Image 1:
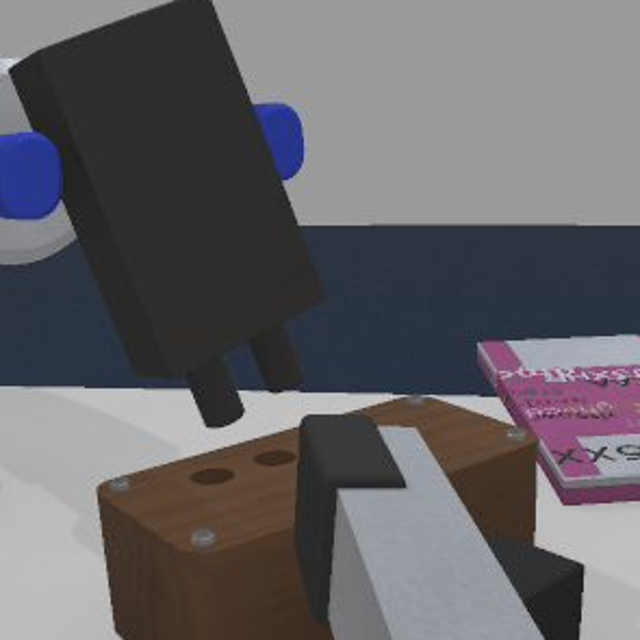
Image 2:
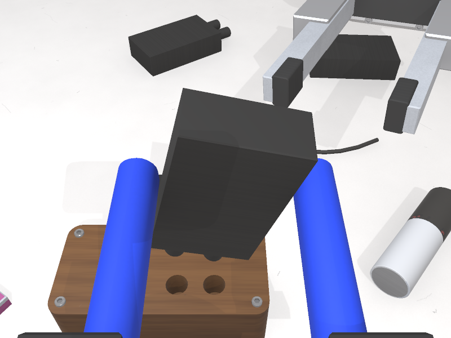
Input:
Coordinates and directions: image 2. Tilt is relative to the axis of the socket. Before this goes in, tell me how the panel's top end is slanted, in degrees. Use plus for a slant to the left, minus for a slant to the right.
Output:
-13°

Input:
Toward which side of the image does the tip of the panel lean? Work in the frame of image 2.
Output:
Left

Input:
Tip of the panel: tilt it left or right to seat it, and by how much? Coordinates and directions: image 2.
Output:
Right by 13°

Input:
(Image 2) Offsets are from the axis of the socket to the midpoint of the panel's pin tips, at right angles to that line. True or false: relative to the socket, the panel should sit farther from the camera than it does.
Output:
False

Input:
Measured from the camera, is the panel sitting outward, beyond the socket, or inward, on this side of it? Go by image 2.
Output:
Outward

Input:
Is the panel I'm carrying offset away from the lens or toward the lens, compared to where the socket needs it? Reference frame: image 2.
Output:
It's offset away from the lens.

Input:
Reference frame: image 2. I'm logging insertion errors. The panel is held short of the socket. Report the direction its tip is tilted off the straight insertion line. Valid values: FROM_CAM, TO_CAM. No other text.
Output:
FROM_CAM
